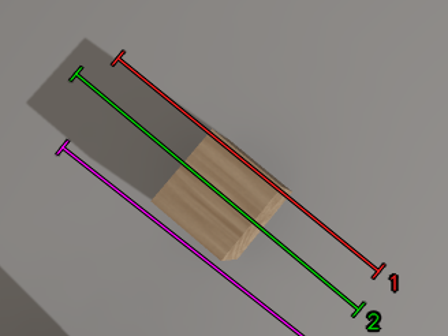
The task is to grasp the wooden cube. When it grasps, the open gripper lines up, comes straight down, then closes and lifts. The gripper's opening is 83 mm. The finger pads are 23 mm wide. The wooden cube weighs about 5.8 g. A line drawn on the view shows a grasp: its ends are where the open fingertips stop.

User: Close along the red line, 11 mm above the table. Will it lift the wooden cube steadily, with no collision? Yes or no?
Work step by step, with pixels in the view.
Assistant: Open fingertips: (118, 58) and (378, 271)
Way in: clear.
The fingers overlap it by 10 mm from their tips.
Width at the pads: 21 mm
Once gripped, the pads press on it head-on.
Weight: about 5.8 g
Center of mass: (225, 196), 6 mm horizontally from the middle of where it's gripped
The pads can hold that.
Answer: Yes
